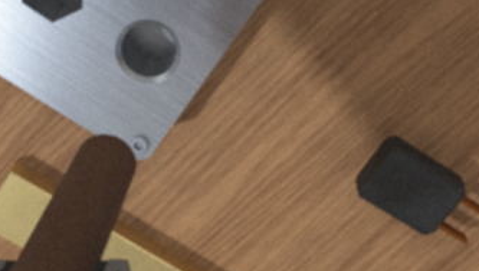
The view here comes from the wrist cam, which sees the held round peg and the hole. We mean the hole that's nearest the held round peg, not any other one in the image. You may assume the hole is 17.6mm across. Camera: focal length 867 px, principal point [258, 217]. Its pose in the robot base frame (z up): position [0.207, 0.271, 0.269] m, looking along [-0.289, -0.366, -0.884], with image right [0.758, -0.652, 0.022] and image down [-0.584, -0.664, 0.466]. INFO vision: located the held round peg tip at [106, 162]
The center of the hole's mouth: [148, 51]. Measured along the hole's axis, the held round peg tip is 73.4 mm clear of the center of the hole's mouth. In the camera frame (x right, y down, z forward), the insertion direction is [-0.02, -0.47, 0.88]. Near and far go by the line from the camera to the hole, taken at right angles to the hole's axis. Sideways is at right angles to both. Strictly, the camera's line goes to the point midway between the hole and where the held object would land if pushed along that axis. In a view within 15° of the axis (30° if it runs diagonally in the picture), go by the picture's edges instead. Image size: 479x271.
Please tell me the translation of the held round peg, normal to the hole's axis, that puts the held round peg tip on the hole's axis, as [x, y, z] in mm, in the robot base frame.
[6.2, 1.5, 0.0]
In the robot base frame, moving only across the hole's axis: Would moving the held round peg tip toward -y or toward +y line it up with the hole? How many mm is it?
+y, 1 mm
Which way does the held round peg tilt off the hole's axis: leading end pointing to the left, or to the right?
right
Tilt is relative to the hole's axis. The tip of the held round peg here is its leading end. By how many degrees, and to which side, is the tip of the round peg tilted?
3° to the right
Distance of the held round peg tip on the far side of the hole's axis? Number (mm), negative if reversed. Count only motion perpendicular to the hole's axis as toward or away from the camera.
6
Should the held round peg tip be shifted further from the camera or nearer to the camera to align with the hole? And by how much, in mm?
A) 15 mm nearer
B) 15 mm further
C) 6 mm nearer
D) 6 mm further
C
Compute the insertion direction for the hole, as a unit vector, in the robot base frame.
[0.00, 0.00, -1.00]
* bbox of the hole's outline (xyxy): [120, 24, 175, 78]
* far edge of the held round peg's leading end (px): [98, 187]
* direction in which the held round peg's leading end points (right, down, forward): [0.03, -0.46, 0.89]
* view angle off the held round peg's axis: 26°
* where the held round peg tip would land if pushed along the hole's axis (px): [137, 67]
